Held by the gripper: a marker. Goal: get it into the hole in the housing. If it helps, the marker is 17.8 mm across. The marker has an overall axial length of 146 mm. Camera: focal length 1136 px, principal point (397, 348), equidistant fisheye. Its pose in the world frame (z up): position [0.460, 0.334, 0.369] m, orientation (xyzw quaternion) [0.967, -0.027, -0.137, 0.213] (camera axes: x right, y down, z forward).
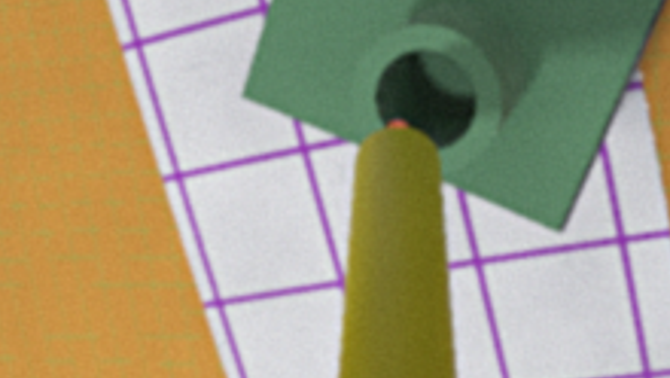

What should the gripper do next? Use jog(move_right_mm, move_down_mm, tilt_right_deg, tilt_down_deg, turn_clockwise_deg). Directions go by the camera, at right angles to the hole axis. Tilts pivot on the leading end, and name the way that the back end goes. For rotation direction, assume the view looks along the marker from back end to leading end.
jog(1.4, -0.6, -15, -8, 0)

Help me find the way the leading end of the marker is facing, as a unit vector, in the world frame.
[-0.23, 0.17, -0.96]

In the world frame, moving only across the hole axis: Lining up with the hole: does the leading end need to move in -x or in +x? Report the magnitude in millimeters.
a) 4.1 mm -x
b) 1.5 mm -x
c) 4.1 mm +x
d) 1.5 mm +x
d

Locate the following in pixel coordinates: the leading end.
(397, 123)

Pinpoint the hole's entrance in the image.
(425, 100)

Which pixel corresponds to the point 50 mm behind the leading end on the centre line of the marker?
(397, 227)

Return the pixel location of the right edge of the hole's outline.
(477, 104)

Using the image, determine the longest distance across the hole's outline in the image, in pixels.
105 px

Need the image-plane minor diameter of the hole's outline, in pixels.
98 px

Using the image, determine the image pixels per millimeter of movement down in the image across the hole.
4.1

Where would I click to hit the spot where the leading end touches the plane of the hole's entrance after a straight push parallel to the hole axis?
(419, 102)

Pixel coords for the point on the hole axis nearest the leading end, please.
(403, 121)
